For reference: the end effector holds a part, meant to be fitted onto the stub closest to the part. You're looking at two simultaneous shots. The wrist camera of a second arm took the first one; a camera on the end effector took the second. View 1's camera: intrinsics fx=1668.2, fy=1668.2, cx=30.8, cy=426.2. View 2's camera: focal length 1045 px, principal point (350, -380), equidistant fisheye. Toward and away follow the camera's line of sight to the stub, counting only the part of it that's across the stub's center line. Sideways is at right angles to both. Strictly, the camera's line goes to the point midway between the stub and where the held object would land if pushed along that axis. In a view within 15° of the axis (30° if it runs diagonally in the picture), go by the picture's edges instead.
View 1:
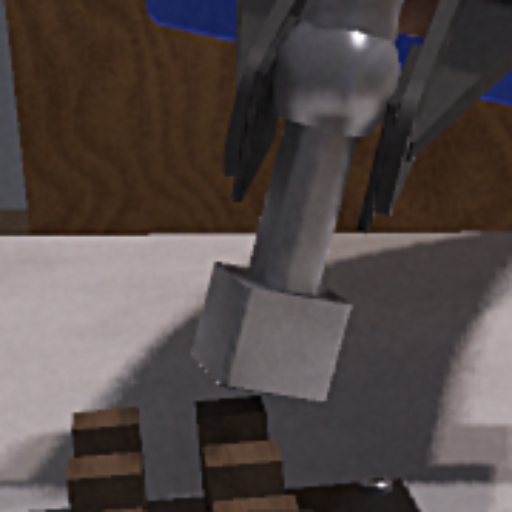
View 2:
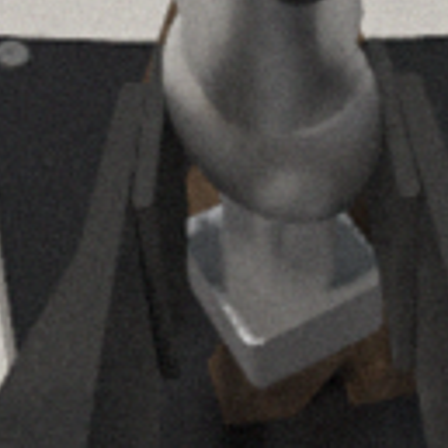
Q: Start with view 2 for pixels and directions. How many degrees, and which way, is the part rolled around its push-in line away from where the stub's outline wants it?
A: 14° counterclockwise.
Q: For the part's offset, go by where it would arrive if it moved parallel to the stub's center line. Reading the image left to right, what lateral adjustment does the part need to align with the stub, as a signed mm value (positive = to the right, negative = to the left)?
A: +2.7 mm
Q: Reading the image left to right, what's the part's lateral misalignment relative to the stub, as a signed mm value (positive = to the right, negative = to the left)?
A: -2.7 mm
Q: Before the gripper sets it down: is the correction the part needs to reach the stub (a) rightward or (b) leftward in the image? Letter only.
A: a
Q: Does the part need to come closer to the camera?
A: No.
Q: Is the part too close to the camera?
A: Yes.
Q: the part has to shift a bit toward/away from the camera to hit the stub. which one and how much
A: away, 3.1 mm
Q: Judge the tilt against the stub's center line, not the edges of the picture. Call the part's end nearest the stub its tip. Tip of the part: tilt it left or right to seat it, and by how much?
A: Left by 13°
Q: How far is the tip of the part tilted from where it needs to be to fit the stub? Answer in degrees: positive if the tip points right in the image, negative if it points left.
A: +13°
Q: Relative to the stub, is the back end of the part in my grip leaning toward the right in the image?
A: No
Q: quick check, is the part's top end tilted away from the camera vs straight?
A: no
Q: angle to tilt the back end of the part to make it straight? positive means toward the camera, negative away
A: -13°
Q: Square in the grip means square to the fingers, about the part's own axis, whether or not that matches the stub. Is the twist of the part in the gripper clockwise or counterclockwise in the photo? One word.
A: counterclockwise
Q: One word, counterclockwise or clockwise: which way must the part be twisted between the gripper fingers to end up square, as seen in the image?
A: clockwise
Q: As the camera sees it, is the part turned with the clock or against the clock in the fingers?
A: against
